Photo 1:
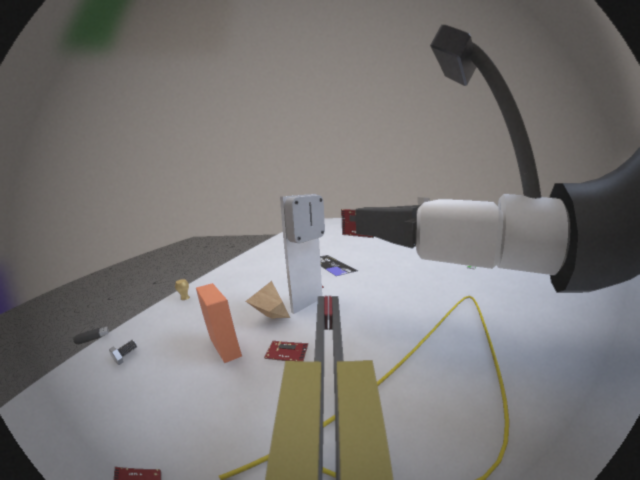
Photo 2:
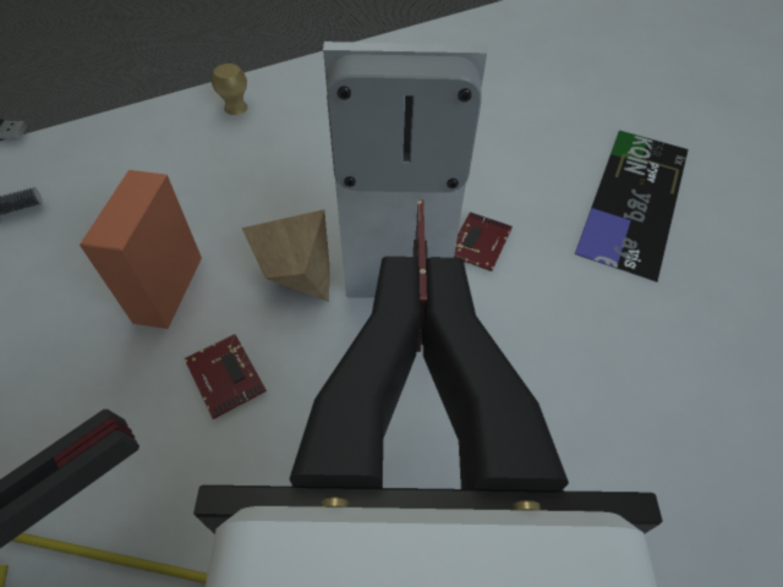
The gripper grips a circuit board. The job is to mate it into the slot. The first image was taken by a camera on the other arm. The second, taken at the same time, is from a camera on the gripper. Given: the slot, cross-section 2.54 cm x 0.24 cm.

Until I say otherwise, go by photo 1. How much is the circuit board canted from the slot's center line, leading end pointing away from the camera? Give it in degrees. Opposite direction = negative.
0
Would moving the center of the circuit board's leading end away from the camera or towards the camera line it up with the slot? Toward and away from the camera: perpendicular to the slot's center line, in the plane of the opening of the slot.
Towards
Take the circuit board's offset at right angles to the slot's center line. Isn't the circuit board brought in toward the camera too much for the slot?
No
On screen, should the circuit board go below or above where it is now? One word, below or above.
above
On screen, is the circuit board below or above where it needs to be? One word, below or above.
below
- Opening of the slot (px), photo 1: [310, 214]
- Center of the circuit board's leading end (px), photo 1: [341, 222]
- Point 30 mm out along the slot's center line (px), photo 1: [334, 215]
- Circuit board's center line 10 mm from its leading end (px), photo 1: [350, 222]
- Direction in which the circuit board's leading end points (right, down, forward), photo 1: [-0.76, -0.10, 0.65]
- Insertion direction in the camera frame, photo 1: [-0.76, -0.10, 0.65]
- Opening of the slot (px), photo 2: [407, 131]
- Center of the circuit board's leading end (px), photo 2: [418, 230]
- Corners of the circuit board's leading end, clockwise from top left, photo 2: [417, 199], [423, 199], [418, 257], [413, 257]
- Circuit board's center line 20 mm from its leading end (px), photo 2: [419, 285]
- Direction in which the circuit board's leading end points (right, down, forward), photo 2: [0.01, -0.81, 0.59]
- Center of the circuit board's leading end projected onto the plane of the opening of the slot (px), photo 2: [416, 148]
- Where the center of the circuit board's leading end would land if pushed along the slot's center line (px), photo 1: [313, 220]
